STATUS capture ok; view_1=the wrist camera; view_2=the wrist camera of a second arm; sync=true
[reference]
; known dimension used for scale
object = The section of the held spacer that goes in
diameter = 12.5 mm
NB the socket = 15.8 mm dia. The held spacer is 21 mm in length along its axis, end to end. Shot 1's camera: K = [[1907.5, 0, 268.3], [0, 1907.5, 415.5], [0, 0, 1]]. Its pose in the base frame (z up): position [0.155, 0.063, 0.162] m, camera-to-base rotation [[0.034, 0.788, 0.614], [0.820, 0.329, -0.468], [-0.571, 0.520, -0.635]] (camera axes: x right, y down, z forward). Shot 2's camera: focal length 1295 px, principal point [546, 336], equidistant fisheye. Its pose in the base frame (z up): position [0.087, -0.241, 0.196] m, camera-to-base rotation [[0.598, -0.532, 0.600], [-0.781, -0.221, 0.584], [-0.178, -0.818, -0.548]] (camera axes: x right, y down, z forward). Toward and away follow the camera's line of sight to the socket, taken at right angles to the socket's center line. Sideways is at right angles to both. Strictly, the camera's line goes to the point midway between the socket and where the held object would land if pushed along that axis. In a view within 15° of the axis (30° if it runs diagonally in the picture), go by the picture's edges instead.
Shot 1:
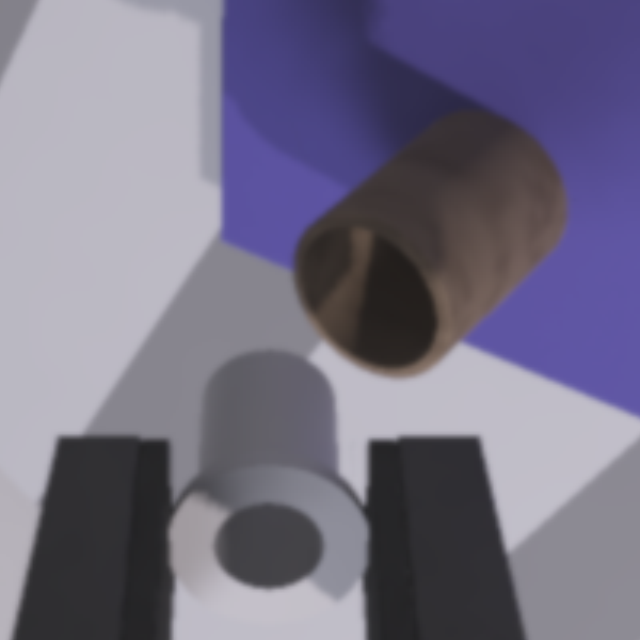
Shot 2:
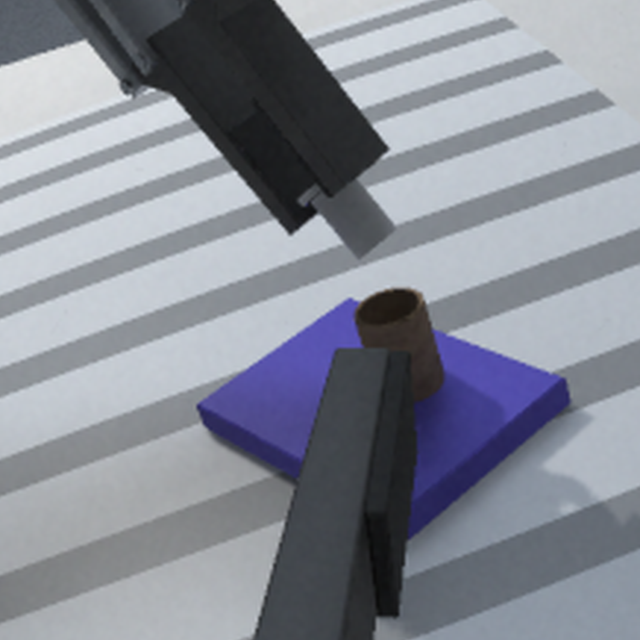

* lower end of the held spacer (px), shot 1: [268, 406]
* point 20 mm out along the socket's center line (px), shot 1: [249, 405]

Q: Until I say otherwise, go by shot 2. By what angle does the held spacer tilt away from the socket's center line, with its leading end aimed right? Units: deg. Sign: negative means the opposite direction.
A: 23

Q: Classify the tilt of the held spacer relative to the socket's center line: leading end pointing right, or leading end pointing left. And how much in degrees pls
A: 23 deg right
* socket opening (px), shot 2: [388, 306]
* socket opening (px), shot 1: [368, 299]
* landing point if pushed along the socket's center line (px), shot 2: [394, 302]
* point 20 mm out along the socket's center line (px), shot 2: [368, 237]

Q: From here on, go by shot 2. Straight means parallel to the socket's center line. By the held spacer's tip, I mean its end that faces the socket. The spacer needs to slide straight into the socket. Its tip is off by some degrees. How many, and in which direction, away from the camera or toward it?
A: 27 degrees, toward the camera.
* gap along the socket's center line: 16.9 mm
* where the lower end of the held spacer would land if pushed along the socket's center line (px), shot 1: [367, 317]

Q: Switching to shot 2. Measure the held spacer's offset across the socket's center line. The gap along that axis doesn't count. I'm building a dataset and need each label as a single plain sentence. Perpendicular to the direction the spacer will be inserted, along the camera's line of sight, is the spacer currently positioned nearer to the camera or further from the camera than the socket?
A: It is positioned further from the camera.

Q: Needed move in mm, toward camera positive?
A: 1.3 mm
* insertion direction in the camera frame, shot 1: [0.57, -0.52, 0.64]
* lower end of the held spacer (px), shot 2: [377, 244]
